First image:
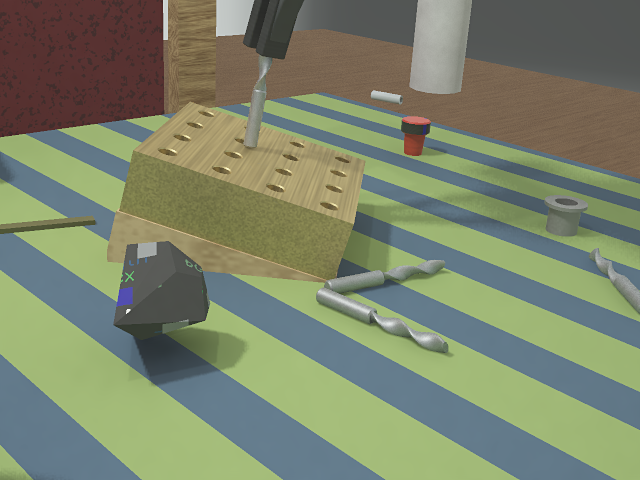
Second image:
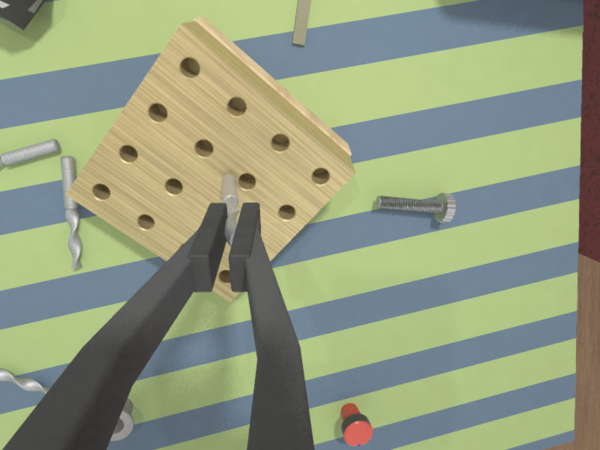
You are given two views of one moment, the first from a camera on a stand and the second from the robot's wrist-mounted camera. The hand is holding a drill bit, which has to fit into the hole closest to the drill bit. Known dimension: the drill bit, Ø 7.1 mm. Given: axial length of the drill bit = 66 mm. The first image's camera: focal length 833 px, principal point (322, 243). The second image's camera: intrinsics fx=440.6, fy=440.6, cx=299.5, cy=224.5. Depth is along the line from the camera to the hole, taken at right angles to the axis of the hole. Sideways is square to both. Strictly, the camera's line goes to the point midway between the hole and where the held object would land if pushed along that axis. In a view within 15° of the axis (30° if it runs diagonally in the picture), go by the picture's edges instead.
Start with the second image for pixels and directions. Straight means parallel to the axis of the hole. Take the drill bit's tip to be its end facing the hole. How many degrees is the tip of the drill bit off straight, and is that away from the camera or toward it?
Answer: 4.0°, away from the camera
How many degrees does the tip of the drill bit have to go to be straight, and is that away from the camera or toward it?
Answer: 4.0°, toward the camera
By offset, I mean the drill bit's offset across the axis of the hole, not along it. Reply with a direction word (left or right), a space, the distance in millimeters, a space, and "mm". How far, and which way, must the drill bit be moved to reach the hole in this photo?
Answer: right 8.8 mm
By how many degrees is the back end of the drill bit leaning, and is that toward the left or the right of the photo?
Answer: 8.7°, toward the right.
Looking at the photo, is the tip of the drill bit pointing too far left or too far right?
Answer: It's pointing too far left.
